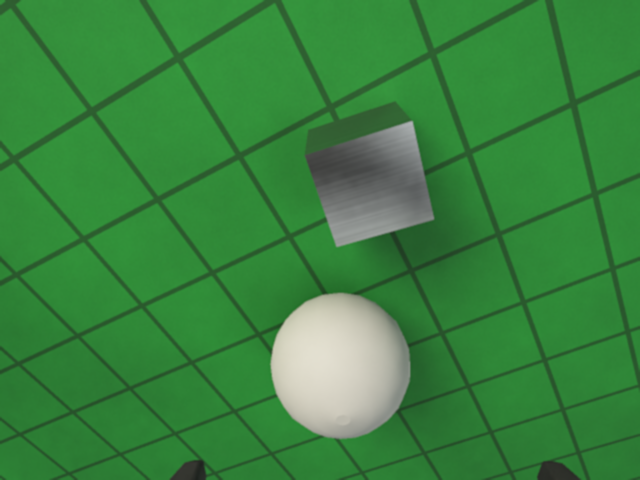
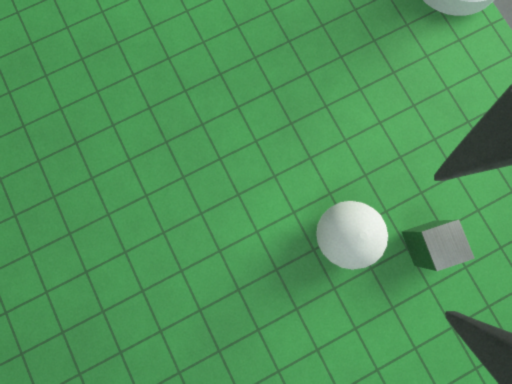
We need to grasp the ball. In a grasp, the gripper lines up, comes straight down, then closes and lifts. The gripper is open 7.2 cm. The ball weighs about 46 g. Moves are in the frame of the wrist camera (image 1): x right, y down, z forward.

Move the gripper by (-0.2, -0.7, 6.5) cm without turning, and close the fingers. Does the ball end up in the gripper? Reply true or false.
true

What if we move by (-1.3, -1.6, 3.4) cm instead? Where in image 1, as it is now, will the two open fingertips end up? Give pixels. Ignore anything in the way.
(193, 354) and (436, 354)

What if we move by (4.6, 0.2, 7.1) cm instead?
(375, 373) and (564, 373)

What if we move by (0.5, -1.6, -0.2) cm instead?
(224, 398) and (567, 398)

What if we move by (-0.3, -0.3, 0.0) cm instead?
(189, 455) and (523, 456)

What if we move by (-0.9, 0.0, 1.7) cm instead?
(186, 433) and (468, 433)

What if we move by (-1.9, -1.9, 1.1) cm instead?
(137, 364) and (434, 364)

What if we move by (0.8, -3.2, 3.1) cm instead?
(263, 299) and (513, 298)
